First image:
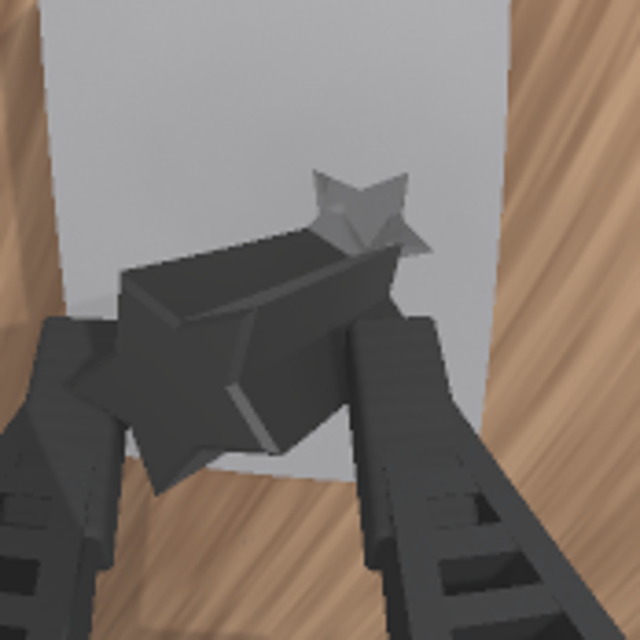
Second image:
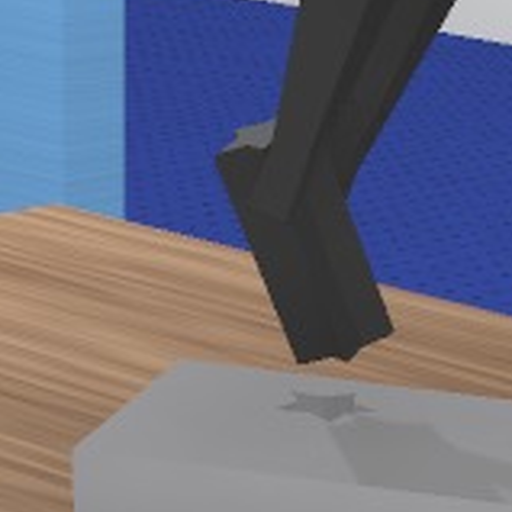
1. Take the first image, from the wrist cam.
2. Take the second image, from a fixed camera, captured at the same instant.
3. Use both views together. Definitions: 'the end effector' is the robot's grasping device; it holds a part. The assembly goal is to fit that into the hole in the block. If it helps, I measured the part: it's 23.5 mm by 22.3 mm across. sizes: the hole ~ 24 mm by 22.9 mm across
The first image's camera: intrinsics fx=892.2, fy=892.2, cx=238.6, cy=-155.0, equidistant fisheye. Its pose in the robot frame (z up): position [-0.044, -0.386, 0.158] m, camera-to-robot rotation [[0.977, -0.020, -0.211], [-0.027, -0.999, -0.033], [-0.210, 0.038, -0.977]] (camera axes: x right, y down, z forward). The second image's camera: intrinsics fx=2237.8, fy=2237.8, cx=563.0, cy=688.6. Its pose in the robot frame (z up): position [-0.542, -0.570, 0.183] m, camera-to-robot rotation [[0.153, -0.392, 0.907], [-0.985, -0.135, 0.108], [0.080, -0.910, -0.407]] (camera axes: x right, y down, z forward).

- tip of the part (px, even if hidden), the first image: [346, 300]
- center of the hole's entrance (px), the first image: [359, 229]
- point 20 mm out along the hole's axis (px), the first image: [347, 291]
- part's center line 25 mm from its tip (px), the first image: [280, 334]
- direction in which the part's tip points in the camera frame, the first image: [0.42, 0.30, 0.86]
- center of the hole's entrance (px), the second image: [326, 405]
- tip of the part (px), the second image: [346, 343]
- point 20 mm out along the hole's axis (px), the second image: [329, 321]
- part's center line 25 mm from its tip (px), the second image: [308, 245]
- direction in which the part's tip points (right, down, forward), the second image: [0.29, 0.79, 0.54]
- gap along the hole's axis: 15.3 mm
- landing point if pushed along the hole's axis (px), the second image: [343, 408]
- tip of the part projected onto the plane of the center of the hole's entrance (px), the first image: [356, 252]

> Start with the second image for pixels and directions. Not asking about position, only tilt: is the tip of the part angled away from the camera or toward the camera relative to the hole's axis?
away

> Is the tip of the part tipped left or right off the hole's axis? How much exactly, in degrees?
22° right

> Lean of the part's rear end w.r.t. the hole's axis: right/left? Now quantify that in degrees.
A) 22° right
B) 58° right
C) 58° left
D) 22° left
D

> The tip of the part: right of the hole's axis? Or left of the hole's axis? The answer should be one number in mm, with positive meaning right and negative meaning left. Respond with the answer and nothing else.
4.1

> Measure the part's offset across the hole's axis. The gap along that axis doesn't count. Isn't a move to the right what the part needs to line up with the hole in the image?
No

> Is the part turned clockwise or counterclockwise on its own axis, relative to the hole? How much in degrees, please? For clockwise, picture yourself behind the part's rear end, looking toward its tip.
3° clockwise

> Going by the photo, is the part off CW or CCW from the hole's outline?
It's off 3° CW.
